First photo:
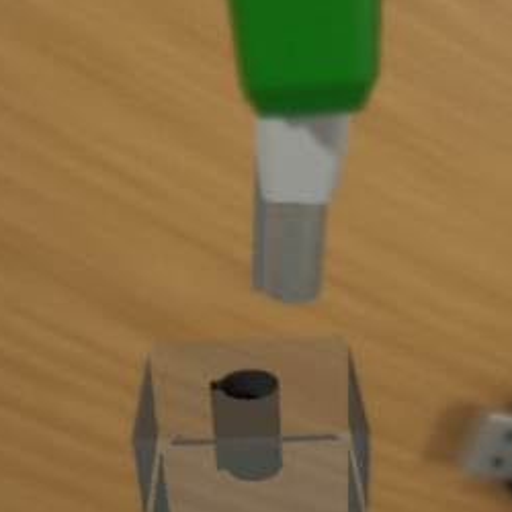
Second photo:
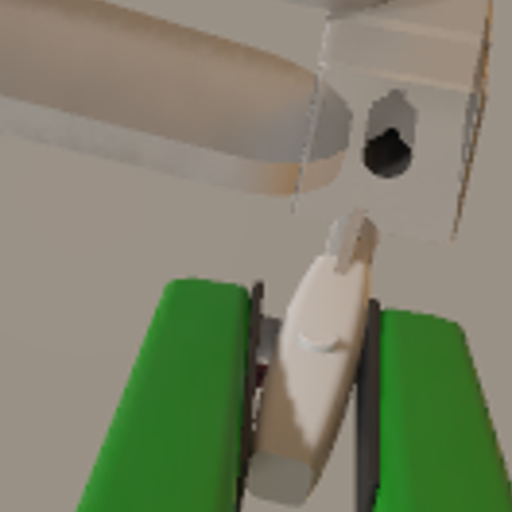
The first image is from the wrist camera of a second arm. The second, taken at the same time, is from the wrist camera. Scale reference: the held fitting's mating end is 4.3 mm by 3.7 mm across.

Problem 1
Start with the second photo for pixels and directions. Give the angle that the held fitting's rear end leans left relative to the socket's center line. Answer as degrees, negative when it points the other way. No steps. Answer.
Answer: 5
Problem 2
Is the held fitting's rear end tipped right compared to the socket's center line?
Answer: no
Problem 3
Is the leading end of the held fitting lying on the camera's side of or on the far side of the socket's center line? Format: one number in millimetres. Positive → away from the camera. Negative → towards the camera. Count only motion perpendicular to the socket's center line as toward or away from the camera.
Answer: 2.8
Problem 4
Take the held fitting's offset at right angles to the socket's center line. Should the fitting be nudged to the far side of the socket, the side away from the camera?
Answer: No
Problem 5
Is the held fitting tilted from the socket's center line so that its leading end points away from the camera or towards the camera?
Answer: towards
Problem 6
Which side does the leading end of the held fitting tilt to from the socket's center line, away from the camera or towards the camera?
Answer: towards
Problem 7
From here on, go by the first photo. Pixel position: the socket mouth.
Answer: [249, 384]
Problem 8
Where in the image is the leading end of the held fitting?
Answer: [291, 288]
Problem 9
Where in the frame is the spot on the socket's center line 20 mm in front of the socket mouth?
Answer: [236, 81]
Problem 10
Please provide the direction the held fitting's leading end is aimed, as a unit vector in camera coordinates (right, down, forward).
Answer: [-0.07, 0.96, 0.27]
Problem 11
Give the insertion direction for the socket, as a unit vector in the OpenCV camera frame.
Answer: [0.00, 0.98, 0.20]
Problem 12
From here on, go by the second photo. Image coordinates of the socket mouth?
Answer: [387, 156]
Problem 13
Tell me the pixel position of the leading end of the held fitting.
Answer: [355, 232]
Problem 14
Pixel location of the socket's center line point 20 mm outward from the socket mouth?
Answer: [368, 290]
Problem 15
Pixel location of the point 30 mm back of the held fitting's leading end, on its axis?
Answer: [280, 475]
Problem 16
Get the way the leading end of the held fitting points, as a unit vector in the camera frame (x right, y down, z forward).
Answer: [0.25, -0.52, 0.81]
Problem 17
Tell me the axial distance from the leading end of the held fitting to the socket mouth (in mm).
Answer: 7.5 mm
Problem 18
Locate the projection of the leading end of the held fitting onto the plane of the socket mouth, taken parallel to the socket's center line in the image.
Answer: [362, 184]
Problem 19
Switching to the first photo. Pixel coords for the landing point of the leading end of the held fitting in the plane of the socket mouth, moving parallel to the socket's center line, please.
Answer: [294, 394]
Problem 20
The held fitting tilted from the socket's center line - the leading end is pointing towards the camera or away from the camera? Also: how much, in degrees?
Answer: away, 5°
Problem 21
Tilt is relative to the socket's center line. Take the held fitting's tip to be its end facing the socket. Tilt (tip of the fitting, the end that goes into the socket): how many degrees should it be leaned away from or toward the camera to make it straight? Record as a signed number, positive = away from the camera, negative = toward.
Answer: -5°
